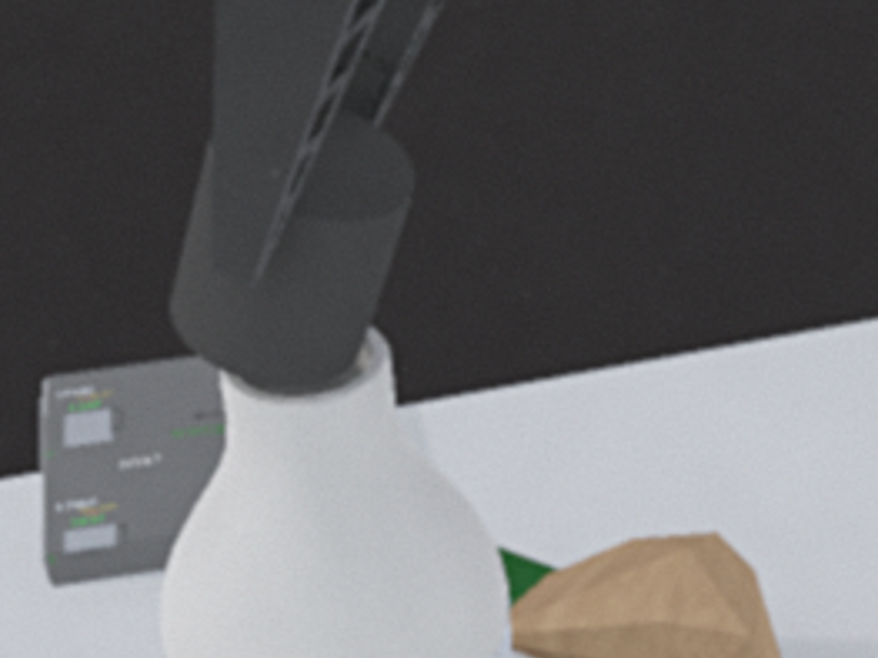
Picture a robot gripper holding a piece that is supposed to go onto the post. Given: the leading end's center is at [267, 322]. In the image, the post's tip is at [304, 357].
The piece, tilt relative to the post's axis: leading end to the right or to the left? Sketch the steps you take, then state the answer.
Leading end at [267, 322]
20 mm back along its center line: [298, 214]
If it were straight, that would be at [251, 201]
The difference has a component of 45.0 px to the right
At about 7.23 px/mm, that's 45.0 / 7.23 = 6.2 mm
Its tail end leans asin(6.2 / 20) = 18° that way, so its leading end points to the left
Answer: Left
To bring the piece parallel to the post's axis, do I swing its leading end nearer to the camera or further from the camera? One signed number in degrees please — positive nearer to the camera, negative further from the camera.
9
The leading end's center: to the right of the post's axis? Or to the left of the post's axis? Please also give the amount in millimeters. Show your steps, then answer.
Leading end at [267, 322], post at [304, 357]
Gap along the axis ≈ 4.9 mm
Pushed straight on, it lands at [271, 351]
Its miss has a component of 31.8 px to the left
Scale that way ≈ 6.91 px/mm
Offset = 31.8 / 6.91 = 4.6 mm
Answer: Left, 4.6 mm
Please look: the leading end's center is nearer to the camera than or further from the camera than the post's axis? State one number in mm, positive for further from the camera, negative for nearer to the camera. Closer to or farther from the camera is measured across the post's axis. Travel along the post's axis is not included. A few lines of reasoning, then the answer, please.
Leading end at [267, 322], post at [304, 357]
Gap along the axis ≈ 4.9 mm
Pushed straight on, it lands at [271, 351]
Its miss has a component of 10.8 px further from the camera
Scale that way ≈ 3.69 px/mm
Offset = 10.8 / 3.69 = 2.9 mm
Answer: 2.9
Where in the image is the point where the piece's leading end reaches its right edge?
[361, 333]
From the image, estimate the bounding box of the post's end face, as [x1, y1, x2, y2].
[223, 314, 385, 403]
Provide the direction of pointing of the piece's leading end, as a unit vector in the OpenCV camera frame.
[-0.29, 0.75, 0.60]
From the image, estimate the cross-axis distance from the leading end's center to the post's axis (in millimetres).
5.5 mm
